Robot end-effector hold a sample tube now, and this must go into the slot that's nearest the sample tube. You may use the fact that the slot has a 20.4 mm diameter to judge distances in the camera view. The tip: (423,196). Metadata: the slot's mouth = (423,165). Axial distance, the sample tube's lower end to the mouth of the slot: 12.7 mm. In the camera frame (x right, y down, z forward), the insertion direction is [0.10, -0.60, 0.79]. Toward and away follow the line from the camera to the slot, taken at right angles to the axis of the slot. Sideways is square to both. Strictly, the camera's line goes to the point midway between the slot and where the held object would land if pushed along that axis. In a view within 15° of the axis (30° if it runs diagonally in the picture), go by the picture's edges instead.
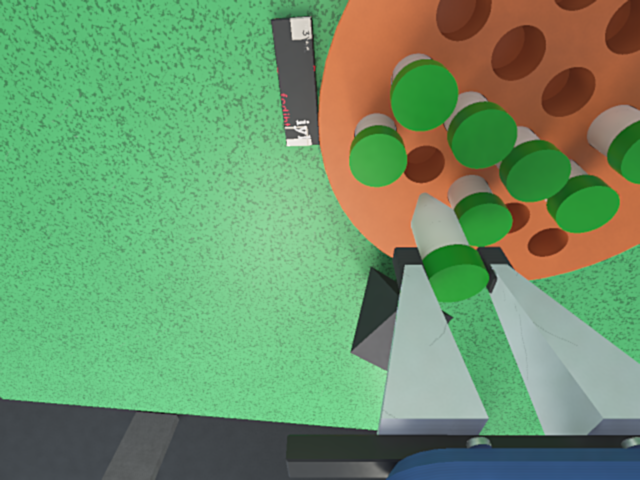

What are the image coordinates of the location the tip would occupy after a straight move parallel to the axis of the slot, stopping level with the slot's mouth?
(420,184)
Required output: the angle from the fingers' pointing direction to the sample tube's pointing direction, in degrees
7
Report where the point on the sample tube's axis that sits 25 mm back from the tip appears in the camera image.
(437,232)
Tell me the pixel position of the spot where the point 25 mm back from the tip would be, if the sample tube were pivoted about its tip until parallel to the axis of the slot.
(431,226)
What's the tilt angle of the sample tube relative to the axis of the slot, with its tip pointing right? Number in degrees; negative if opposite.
-3
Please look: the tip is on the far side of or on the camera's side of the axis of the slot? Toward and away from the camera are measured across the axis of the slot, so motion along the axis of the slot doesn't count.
Far side
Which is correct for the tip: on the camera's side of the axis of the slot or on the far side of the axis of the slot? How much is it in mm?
9.9 mm to the far side
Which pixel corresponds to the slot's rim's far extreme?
(428,182)
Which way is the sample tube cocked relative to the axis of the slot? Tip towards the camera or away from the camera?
Towards
